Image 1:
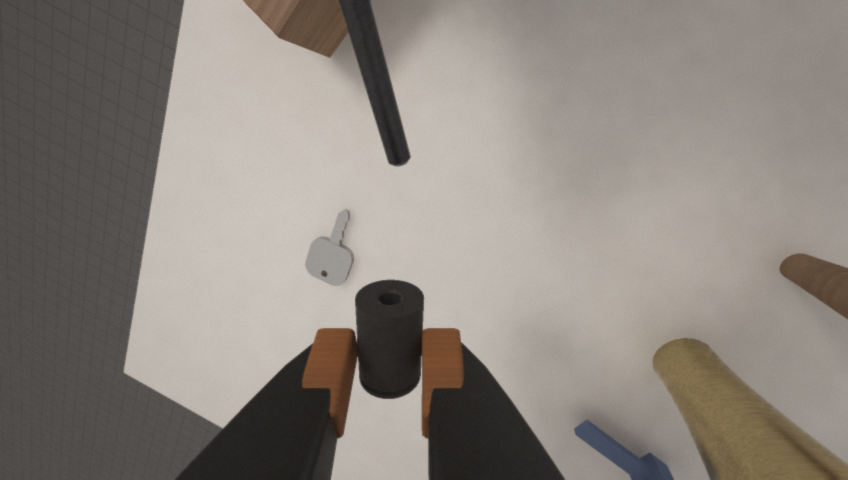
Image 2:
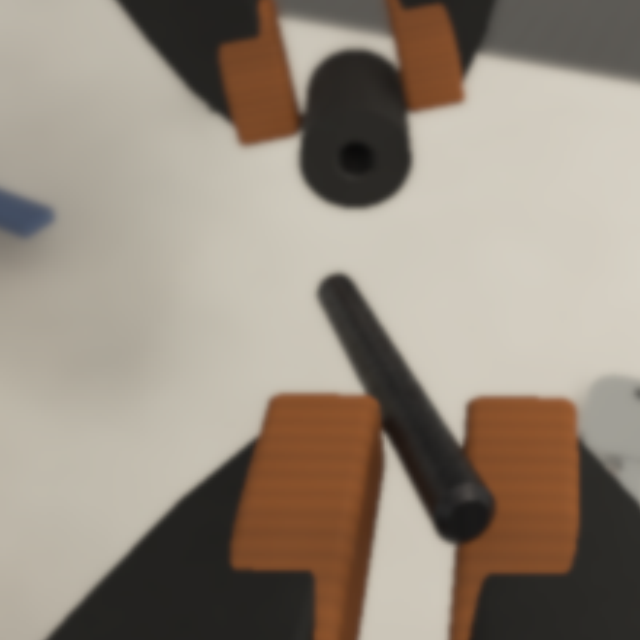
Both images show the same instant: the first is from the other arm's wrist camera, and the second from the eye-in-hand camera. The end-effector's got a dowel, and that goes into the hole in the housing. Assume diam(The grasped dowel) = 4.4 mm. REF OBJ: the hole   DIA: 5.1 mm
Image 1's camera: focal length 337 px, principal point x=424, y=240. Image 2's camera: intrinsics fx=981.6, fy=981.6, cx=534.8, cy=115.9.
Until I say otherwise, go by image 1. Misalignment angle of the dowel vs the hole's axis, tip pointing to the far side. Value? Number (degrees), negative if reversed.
11
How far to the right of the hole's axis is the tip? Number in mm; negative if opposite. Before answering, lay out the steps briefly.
Tip at x=400, y=163, hole at x=389, y=297
Gap along the axis ≈ 30.2 mm
Pushed straight in, it lands at x=399, y=298
Its miss has a component of 9.4 px right
Scale that way ≈ 4.45 px/mm
Offset = 9.4 / 4.45 = 2.1 mm
Final answer: 2.1
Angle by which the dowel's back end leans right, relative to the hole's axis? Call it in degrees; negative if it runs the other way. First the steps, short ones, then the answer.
Tip at x=400, y=163
20 mm back along its center line: x=366, y=44
If it were straight, that would be at x=401, y=41
The difference has a component of 34.1 px left
At about 6.29 px/mm, that's 34.1 / 6.29 = 5.4 mm
Its back end leans asin(5.4 / 20) = 16° that way, so its tip points right
Final answer: -16
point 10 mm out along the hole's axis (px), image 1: x=389, y=257
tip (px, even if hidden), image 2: x=335, y=289
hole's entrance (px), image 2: x=356, y=160
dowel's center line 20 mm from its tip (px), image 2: x=377, y=363
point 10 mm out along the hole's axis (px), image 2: x=355, y=196
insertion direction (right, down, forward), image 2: [-0.16, -0.42, 0.89]
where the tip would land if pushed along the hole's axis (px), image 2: x=340, y=161
